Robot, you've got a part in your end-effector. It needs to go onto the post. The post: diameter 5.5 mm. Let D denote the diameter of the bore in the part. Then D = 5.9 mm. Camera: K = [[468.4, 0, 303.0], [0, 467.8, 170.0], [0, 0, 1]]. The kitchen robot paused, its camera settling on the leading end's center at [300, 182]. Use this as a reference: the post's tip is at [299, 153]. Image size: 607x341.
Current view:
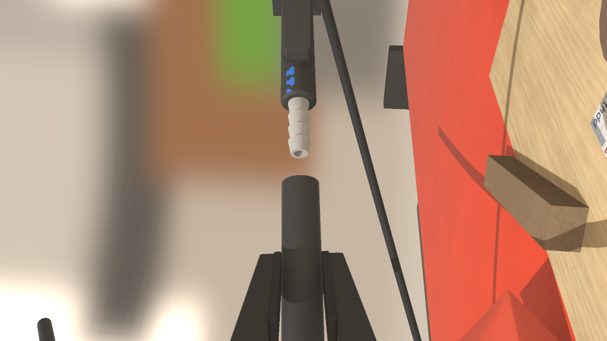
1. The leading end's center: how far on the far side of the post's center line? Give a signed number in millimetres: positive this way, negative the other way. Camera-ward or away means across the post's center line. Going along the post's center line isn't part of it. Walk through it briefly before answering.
Leading end at [300, 182], post at [299, 153]
Gap along the axis ≈ 5.9 mm
Pushed straight on, it lands at [300, 161]
Its miss has a component of 7.6 px farther from the camera
Scale that way ≈ 2.12 px/mm
Offset = 7.6 / 2.12 = 3.6 mm
Final answer: +3.6
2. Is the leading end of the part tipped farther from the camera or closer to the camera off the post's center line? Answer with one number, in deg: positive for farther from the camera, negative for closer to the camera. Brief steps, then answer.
If it were straight, the part would be seen about 62° from end-on
It's seen about 66° from end-on
Its rear end leans 66 - 62 = 4° farther from the camera, so its leading end points closer to the camera
Final answer: -4
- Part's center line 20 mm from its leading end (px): [301, 264]
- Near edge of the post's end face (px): [299, 149]
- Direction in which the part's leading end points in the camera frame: [-0.02, -0.90, 0.43]
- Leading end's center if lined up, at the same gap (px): [299, 175]
